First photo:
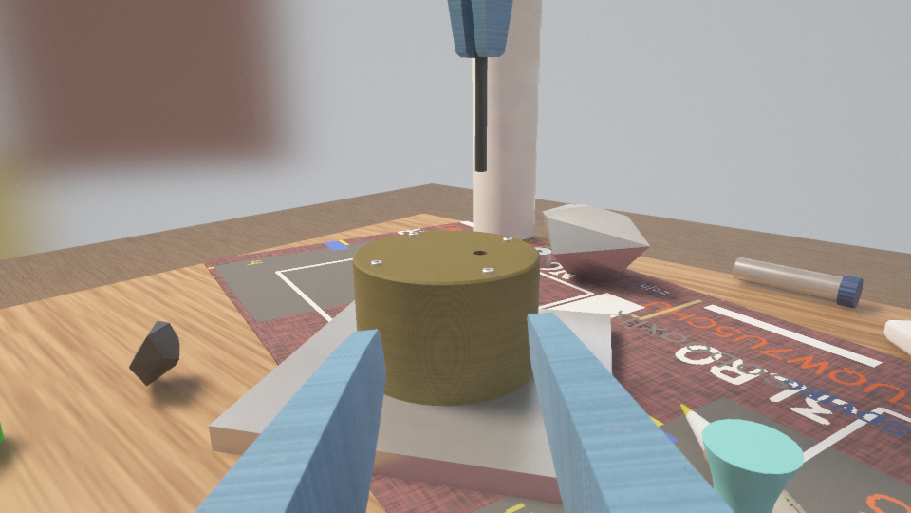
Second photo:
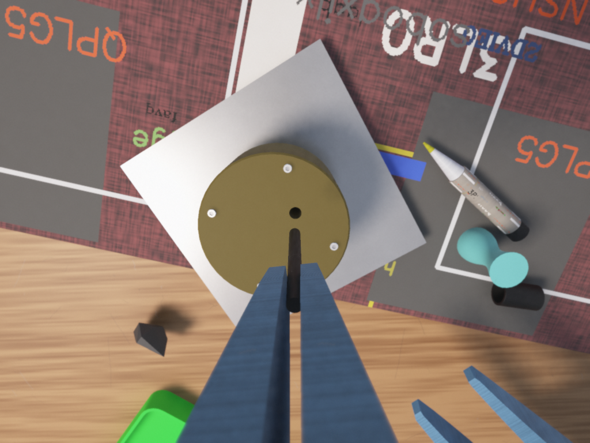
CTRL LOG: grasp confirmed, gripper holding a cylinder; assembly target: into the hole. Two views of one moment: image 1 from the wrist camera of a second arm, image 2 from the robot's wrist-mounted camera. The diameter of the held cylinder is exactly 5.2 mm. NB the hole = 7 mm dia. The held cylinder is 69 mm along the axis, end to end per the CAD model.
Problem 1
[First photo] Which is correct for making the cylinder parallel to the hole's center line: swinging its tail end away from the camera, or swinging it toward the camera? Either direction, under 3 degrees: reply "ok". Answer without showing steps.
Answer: ok
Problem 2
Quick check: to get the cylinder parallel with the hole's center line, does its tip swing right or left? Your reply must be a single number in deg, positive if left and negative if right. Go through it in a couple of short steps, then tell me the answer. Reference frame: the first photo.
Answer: Tip at (480, 171)
30 mm back along its center line: (481, 102)
If it were straight, that would be at (481, 102)
The difference has a component of 0.0 px right
At about 2.28 px/mm, that's 0.0 / 2.28 = 0.0 mm
Its tail end leans asin(0.0 / 30) = 0° that way
Final answer: 0
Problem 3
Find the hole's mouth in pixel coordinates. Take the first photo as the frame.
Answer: (480, 252)
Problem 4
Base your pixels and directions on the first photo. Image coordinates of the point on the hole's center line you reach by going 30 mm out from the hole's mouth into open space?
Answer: (480, 189)
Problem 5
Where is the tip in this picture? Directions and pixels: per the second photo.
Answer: (294, 233)
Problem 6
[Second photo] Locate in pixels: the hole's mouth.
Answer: (295, 213)
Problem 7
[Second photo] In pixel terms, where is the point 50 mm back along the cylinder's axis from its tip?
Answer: (294, 278)
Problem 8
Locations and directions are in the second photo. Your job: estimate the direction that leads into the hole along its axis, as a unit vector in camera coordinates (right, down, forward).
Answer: [0.00, -0.29, 0.96]
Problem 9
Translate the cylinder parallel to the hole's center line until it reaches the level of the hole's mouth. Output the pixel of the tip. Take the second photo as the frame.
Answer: (294, 212)
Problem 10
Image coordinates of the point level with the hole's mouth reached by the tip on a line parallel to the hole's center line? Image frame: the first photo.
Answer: (480, 252)
